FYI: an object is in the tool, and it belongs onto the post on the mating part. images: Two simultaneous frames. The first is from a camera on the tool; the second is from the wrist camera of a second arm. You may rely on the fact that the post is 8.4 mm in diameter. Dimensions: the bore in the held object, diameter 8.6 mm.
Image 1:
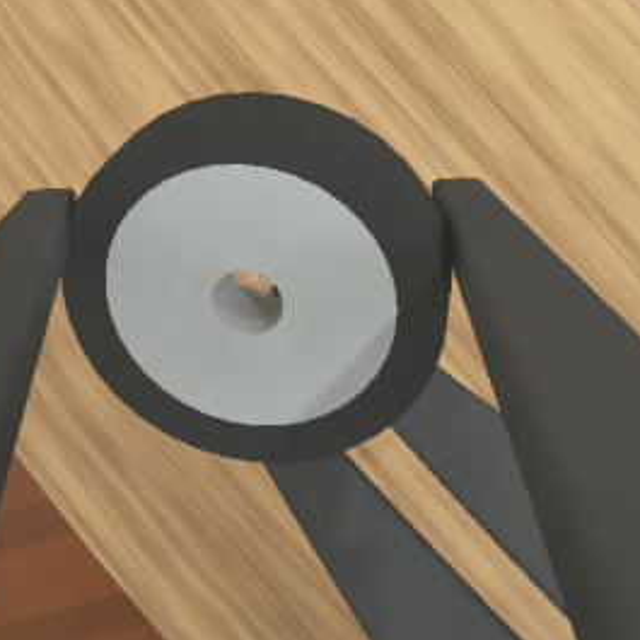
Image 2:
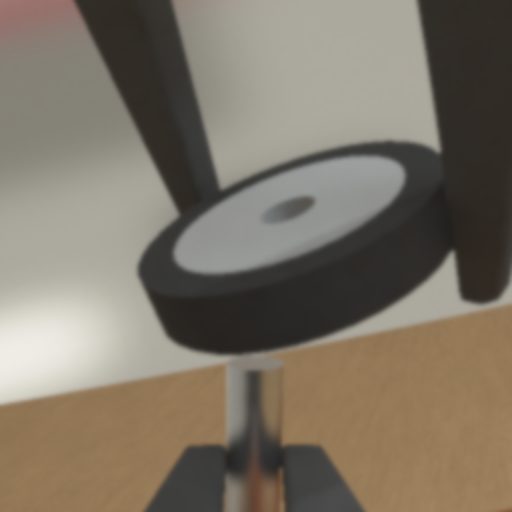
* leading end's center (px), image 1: (264, 267)
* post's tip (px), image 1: (242, 315)
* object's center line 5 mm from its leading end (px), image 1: (255, 285)
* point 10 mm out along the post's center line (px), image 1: (233, 320)
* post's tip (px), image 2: (255, 362)
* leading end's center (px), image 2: (309, 267)
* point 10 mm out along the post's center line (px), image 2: (256, 295)
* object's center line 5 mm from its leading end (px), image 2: (298, 237)
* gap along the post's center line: 13.9 mm
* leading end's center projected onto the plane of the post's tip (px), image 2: (307, 359)
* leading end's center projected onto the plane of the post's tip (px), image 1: (273, 265)

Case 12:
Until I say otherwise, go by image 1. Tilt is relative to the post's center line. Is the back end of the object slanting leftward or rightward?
It slants leftward.

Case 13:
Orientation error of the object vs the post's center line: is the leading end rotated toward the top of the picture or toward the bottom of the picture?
up

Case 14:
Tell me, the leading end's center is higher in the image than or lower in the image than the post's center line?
higher

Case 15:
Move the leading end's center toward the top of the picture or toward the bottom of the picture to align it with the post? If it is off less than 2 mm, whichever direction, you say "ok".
down

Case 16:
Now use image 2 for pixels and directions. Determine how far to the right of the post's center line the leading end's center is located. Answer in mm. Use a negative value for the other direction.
7.6
